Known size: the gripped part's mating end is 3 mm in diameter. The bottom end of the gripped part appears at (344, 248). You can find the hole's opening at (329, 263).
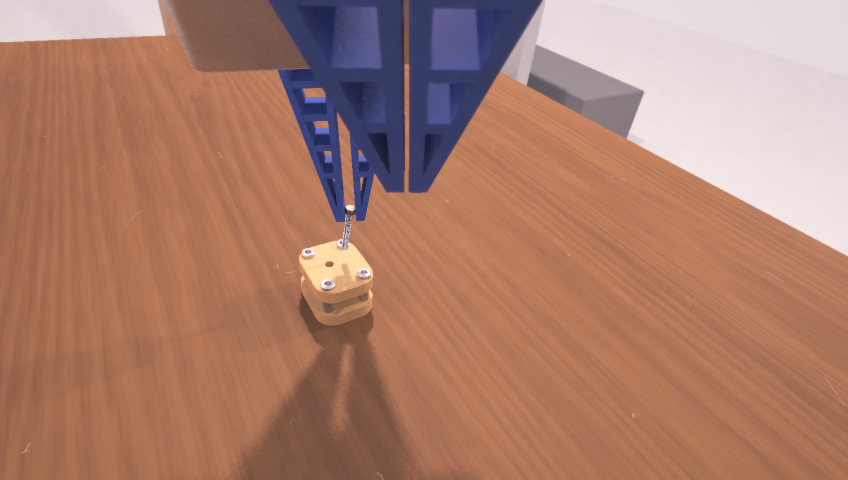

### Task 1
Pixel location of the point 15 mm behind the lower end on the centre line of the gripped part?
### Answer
(348, 223)

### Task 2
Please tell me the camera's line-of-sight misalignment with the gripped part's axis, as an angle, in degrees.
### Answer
51

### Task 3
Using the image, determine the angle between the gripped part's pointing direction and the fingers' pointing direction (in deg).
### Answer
11

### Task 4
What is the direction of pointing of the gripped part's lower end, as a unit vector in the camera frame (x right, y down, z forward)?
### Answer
[-0.22, 0.78, 0.58]

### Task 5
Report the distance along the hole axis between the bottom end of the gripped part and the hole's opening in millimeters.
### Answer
6.8 mm

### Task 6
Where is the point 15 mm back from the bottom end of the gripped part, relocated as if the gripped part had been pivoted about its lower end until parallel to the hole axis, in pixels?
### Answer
(343, 223)

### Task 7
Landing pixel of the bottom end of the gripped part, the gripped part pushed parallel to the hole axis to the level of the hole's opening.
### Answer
(344, 259)

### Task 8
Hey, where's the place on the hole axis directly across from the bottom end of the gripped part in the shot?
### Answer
(328, 253)

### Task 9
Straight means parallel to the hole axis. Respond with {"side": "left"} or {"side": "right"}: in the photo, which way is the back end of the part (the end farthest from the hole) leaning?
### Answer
{"side": "right"}

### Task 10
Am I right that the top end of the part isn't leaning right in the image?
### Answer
No

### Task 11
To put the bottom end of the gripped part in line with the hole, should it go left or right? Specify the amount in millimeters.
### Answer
7.3 mm left

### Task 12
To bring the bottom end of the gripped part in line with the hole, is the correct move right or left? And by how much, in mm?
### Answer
7.3 mm left

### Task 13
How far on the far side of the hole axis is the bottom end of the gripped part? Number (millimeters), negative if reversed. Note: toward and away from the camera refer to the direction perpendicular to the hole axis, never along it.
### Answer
2.8
